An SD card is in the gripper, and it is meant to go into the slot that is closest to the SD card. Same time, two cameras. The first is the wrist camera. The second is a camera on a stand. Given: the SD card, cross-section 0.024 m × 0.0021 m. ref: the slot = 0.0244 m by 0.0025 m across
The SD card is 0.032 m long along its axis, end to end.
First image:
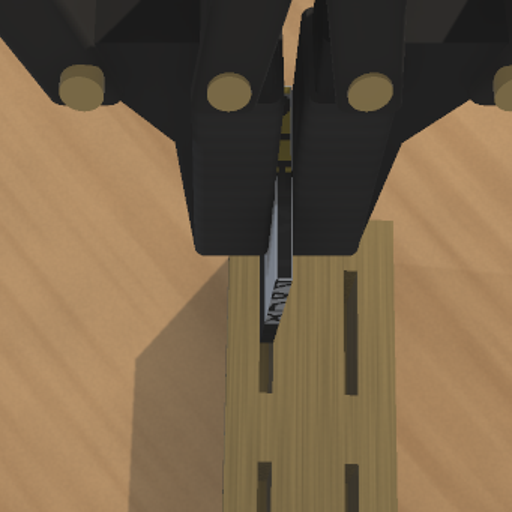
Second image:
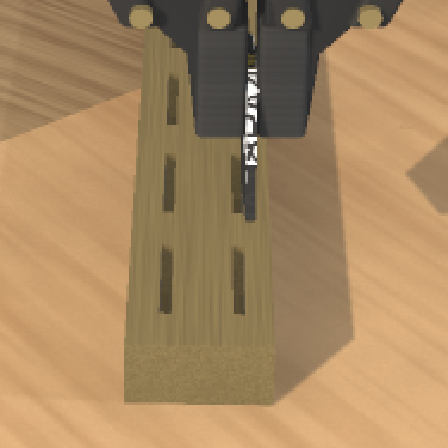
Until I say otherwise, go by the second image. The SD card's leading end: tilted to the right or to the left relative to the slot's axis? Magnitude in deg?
1 deg right

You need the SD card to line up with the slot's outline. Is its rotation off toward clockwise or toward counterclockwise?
It's off toward counterclockwise.

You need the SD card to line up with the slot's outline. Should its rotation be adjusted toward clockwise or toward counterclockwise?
It should be adjusted toward clockwise.

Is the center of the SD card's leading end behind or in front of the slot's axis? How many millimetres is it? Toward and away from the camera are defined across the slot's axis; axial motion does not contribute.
1 mm in front

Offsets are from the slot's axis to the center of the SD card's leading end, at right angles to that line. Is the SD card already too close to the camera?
Yes

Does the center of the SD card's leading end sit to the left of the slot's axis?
No

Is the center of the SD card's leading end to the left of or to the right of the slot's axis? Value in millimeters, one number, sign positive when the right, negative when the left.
+1

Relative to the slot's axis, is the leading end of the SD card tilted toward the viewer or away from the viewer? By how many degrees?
11 deg toward

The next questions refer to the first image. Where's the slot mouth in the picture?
(266, 329)

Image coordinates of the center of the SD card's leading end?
(266, 268)

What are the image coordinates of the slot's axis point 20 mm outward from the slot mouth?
(275, 274)

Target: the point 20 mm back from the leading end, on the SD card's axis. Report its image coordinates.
(276, 220)

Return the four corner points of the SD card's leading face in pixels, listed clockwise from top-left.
(259, 193), (272, 193), (273, 343), (259, 343)

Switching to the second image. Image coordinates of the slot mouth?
(238, 279)

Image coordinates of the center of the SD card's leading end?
(247, 198)

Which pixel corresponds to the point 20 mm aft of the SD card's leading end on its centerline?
(249, 106)

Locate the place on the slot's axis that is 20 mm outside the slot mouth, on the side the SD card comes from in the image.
(240, 199)

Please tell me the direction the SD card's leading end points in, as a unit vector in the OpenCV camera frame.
[-0.01, 0.97, 0.25]

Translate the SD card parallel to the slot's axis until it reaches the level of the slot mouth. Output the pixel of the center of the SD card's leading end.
(245, 281)

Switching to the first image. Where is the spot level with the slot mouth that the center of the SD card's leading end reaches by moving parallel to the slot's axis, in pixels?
(258, 326)

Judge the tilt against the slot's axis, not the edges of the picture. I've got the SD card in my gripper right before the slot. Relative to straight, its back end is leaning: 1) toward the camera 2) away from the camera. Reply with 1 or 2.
1

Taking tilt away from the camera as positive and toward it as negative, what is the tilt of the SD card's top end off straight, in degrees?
-11°
